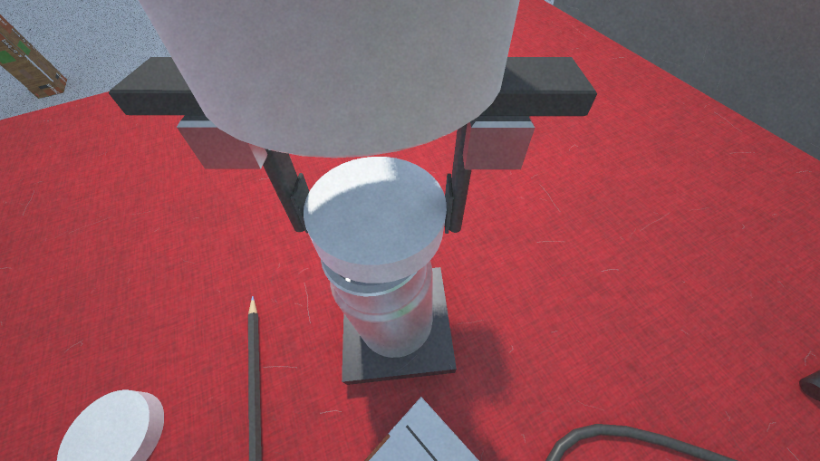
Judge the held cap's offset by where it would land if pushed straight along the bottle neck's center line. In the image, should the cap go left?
Yes

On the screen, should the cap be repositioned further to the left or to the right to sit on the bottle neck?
It should be repositioned further to the left.

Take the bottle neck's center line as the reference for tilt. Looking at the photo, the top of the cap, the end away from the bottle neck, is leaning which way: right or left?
right
